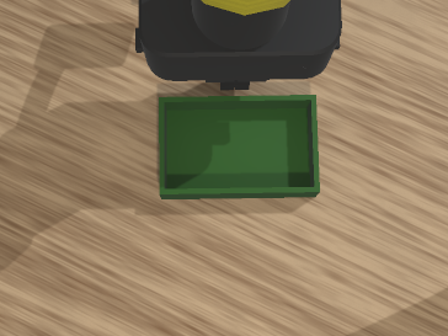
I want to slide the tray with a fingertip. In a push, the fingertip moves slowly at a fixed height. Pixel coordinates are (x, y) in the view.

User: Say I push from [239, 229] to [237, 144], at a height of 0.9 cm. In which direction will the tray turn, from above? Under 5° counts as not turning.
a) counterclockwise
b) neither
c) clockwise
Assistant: b
